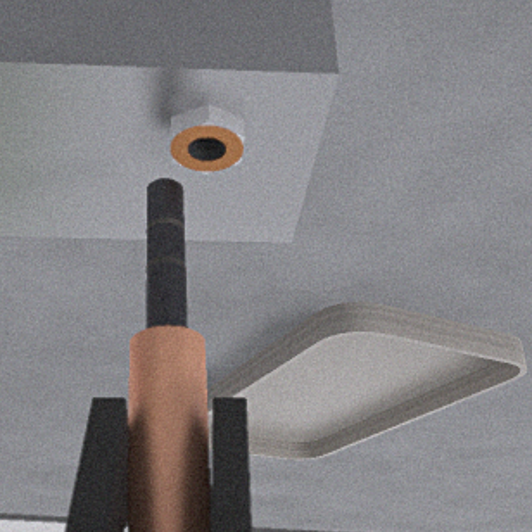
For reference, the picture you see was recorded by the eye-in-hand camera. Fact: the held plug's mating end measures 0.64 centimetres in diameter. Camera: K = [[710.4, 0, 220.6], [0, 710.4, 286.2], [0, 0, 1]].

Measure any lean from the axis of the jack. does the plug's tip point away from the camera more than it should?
yes
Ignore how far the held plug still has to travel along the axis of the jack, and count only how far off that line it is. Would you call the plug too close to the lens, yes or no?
No
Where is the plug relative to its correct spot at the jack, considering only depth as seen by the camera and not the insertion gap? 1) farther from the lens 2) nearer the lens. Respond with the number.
1
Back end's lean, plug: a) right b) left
a
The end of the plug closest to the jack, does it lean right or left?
It leans left.
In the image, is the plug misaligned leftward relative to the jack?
Yes
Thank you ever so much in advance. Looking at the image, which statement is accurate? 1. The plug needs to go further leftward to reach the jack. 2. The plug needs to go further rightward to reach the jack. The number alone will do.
2
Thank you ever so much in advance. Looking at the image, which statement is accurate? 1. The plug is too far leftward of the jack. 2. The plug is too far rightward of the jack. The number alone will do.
1
